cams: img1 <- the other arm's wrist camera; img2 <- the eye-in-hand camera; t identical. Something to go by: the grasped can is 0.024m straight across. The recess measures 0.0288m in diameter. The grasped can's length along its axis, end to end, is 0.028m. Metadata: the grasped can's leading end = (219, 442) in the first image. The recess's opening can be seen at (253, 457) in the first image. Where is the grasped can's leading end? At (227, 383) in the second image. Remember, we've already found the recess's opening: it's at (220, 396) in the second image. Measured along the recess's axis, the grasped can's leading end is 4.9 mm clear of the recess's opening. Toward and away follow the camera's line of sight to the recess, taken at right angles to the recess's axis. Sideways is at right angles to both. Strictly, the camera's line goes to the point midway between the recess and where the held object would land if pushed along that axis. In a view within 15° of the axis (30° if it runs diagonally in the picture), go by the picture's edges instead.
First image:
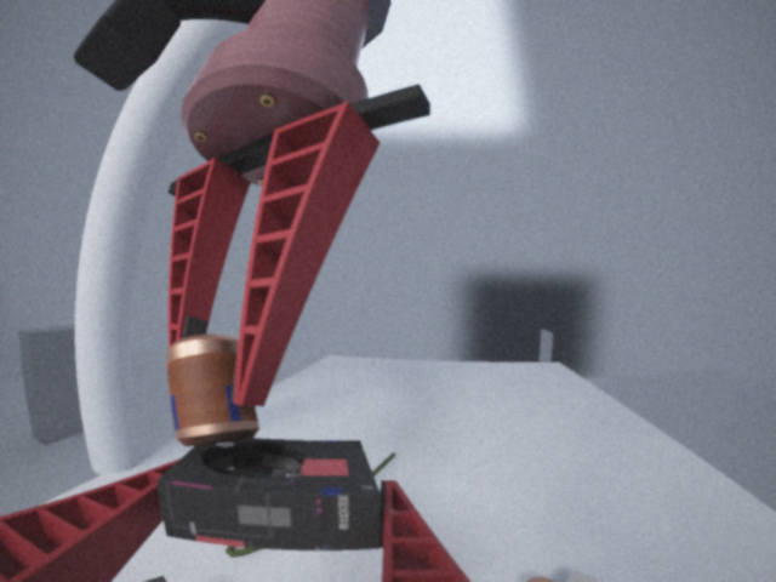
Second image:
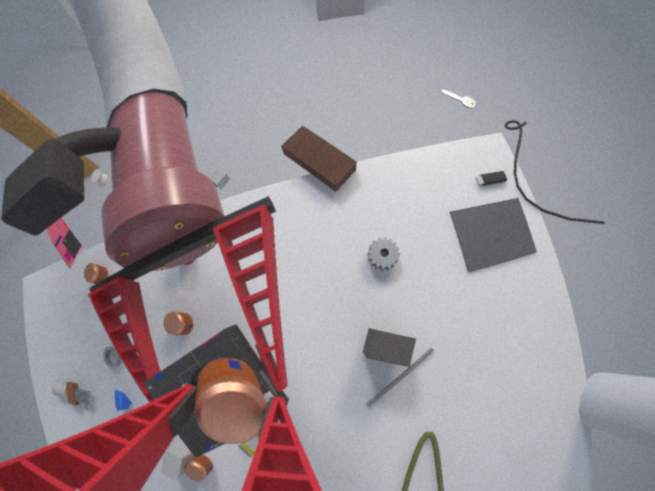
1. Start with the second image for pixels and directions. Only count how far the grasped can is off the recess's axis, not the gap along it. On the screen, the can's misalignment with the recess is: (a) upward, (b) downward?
(a) upward
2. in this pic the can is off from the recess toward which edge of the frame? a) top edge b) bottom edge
a
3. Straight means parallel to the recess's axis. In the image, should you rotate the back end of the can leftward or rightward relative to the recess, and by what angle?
Leftward, 20.0°
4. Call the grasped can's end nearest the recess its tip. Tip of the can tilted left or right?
Left
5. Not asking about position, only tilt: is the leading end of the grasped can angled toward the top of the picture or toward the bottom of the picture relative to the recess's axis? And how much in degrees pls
up, 6.2°
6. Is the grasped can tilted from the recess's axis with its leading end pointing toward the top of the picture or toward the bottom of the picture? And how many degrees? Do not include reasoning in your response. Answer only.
up, 6.2°
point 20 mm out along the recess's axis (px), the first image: (251, 388)
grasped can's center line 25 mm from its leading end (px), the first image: (206, 355)
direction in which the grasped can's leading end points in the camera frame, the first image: [0.25, 0.90, -0.35]
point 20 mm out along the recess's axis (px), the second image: (203, 413)
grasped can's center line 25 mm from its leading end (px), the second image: (231, 413)
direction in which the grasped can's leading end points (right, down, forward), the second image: [-0.35, 0.03, 0.94]
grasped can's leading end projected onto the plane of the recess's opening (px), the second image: (231, 380)
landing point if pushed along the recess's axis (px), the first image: (220, 458)
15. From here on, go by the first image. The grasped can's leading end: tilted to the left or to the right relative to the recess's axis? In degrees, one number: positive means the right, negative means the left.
8.4
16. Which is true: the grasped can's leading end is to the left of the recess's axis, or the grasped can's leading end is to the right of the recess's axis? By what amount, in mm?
left, 9.4 mm
